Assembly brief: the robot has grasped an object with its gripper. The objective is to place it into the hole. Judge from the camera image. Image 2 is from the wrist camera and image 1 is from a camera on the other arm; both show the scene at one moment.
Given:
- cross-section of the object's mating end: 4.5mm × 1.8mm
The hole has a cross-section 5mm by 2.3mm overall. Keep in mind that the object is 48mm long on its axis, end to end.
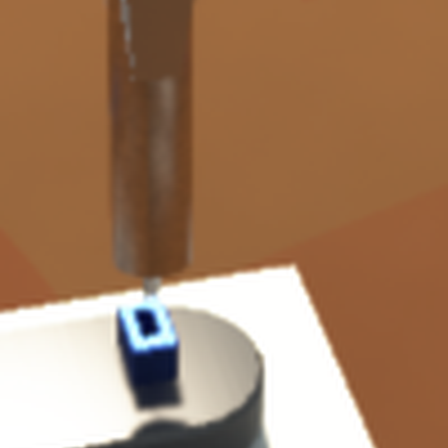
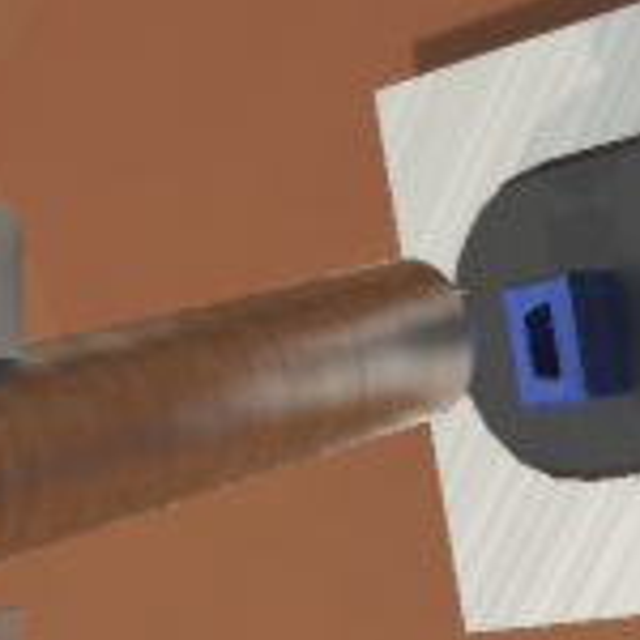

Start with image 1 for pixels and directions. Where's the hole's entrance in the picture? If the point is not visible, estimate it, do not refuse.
(147, 322)

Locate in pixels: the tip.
(152, 288)

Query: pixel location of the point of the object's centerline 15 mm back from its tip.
(151, 172)

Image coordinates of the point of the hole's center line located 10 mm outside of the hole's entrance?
(148, 255)

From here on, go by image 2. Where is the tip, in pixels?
(465, 324)

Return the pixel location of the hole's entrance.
(540, 342)

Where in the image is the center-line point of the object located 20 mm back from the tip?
(223, 392)

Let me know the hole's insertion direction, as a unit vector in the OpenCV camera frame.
[0.59, -0.11, 0.80]

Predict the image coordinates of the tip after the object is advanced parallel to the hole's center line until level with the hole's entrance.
(533, 318)

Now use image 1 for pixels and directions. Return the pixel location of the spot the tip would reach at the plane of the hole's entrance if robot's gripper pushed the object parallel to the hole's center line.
(152, 331)

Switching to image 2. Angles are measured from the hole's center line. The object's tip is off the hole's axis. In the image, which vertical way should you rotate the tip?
Down

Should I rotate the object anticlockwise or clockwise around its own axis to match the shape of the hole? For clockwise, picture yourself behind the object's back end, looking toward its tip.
Anticlockwise

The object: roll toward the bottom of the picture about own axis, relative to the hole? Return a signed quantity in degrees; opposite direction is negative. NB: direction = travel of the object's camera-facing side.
19

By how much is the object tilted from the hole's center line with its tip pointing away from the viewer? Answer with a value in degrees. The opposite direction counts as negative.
0
